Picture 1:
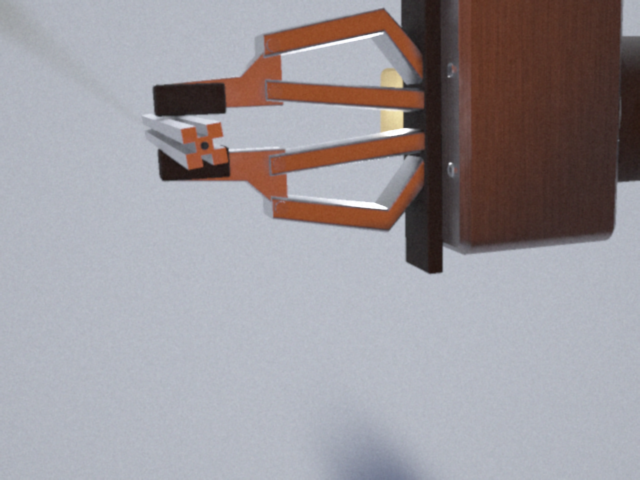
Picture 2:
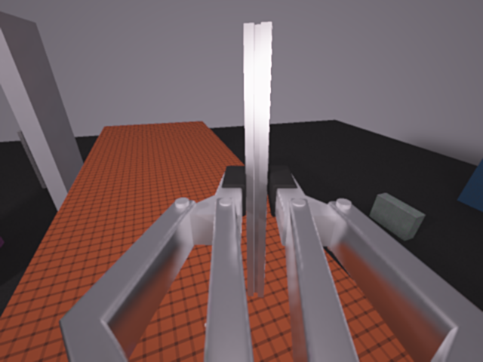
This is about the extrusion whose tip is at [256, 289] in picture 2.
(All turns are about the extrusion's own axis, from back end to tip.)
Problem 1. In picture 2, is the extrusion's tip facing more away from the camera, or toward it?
away
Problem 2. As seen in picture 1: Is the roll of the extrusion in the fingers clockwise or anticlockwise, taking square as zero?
anticlockwise
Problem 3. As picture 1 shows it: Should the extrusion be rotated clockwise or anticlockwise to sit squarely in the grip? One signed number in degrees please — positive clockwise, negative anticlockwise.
7
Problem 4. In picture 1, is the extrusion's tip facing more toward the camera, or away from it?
toward
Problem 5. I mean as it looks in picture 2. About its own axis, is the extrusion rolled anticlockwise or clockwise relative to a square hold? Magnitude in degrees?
7° clockwise
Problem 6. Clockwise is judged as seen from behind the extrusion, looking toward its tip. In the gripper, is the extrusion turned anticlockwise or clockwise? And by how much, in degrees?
7° clockwise
